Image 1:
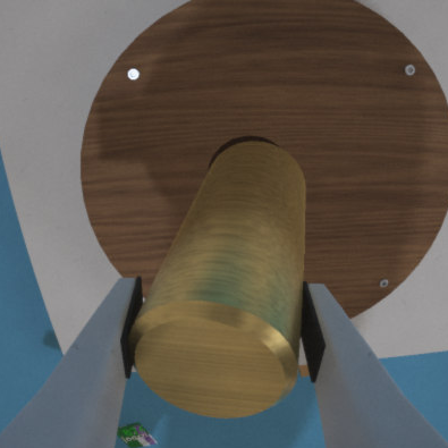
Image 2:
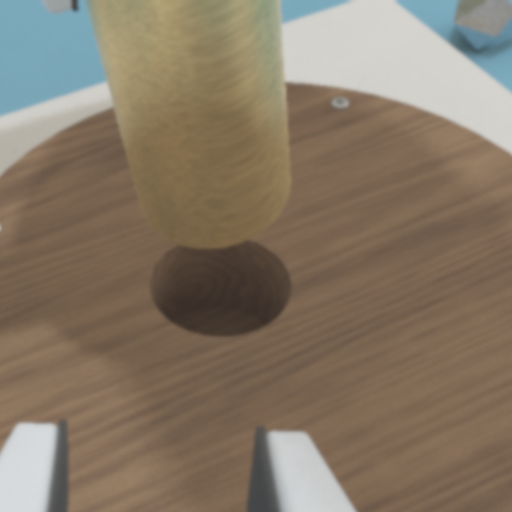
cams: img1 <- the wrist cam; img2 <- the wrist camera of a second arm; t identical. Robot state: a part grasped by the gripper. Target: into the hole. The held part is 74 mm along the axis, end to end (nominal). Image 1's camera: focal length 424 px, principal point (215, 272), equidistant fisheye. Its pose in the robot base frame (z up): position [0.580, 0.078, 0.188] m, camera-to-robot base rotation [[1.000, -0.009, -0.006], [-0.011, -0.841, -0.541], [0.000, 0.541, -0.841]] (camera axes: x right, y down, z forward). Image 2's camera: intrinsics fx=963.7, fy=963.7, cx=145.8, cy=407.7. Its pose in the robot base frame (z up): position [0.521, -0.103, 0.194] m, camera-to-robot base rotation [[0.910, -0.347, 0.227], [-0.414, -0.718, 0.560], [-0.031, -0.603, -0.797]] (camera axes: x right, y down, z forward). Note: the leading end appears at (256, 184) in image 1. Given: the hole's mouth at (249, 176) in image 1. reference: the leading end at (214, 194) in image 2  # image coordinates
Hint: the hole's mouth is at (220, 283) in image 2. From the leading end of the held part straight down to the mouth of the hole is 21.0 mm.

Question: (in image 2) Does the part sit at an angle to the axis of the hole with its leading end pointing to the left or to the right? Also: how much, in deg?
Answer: 7° right
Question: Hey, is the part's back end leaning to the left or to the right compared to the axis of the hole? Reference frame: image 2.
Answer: left
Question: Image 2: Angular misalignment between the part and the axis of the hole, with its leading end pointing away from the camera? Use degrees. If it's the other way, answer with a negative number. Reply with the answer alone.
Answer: 9
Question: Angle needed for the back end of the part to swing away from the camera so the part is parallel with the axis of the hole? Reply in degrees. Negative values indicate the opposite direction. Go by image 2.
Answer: 9
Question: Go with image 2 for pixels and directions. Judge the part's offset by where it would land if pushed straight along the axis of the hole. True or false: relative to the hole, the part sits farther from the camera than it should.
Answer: True
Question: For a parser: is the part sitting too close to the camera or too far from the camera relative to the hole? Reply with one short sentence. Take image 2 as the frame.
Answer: It is too far from the camera.
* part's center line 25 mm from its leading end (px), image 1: (246, 225)
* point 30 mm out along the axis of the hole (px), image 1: (257, 211)
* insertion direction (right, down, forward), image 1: [0.00, -0.54, 0.84]
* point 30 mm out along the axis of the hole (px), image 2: (225, 172)
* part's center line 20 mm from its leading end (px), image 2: (203, 121)
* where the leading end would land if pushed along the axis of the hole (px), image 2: (212, 268)
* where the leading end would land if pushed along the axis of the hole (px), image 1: (251, 163)
